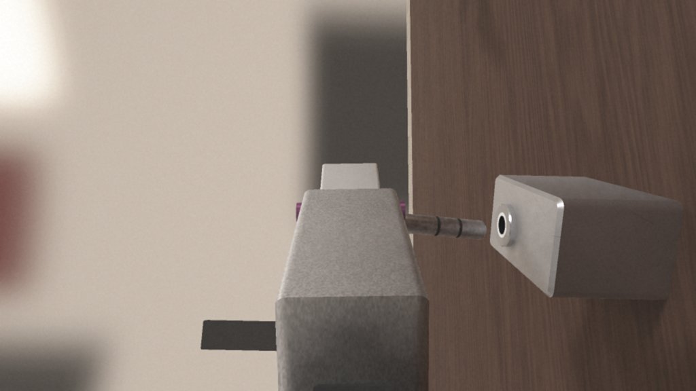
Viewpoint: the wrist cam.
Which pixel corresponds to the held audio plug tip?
(483, 230)
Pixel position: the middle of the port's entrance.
(501, 225)
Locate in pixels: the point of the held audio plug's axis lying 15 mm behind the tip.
(440, 226)
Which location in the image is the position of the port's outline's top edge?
(501, 215)
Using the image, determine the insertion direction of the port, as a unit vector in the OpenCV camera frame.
[1.00, 0.02, 0.01]
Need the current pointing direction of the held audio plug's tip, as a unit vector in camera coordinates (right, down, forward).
[0.97, 0.10, 0.20]
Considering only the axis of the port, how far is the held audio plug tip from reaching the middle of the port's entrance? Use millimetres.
8.5 mm
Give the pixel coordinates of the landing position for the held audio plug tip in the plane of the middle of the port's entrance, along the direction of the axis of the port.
(508, 230)
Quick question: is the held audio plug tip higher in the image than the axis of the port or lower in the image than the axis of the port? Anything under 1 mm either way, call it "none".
Lower
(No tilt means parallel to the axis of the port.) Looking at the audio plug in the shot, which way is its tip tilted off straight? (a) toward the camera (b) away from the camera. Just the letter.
b
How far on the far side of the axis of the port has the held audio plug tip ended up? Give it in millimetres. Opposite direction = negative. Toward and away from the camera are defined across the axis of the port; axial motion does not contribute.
-5.8
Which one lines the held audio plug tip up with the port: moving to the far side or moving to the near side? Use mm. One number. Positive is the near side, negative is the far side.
-5.8
